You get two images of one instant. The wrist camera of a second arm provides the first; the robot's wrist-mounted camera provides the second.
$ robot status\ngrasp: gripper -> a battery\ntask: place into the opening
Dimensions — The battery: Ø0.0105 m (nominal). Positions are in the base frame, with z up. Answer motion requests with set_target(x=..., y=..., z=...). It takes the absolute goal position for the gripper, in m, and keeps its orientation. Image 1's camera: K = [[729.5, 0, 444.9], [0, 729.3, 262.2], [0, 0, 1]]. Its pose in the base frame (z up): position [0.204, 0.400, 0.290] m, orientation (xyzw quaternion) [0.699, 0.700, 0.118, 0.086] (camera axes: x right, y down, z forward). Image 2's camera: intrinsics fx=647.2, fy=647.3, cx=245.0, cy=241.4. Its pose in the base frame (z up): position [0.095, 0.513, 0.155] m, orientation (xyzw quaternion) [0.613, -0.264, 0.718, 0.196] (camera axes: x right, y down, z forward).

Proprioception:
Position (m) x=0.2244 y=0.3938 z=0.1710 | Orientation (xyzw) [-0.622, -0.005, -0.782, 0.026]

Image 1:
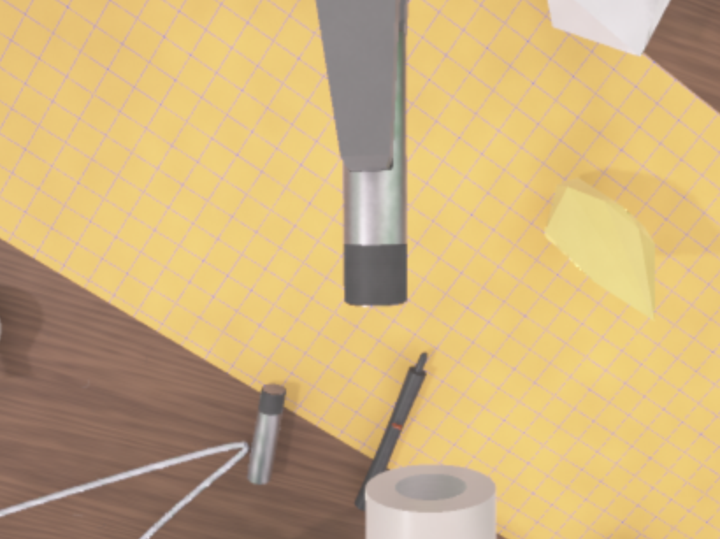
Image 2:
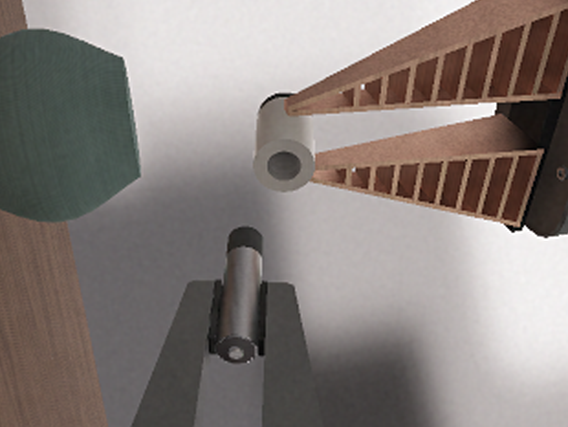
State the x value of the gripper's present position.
0.2244
